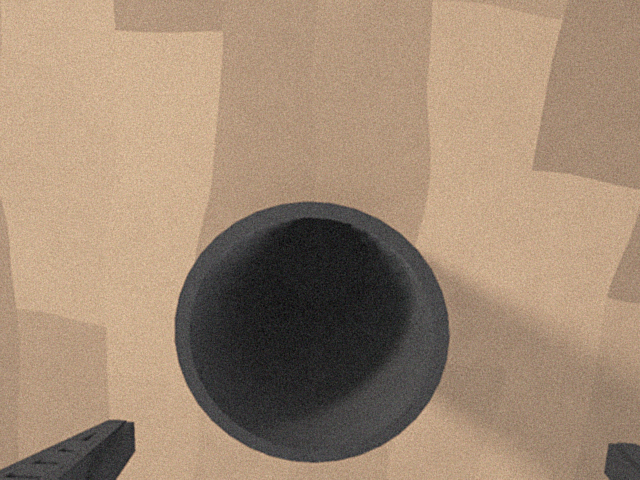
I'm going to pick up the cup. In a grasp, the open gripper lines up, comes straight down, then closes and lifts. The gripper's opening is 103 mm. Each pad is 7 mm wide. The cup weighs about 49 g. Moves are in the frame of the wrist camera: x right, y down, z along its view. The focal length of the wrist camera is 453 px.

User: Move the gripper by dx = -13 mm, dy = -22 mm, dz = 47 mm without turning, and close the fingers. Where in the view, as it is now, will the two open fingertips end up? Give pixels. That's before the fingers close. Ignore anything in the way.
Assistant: (154, 305) and (471, 318)

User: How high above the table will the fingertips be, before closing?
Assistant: 45 mm

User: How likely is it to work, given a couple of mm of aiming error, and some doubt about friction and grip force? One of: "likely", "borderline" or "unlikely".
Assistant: likely

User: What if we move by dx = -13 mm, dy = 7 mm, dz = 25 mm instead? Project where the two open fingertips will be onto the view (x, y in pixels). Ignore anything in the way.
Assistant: (126, 422) and (500, 439)
